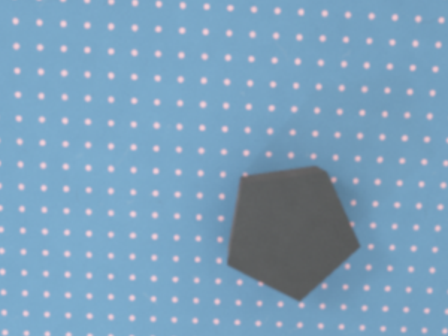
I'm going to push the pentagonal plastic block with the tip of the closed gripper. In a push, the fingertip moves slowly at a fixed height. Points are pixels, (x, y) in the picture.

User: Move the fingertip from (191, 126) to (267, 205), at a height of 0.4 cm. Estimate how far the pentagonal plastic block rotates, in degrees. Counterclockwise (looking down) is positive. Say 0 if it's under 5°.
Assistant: 0
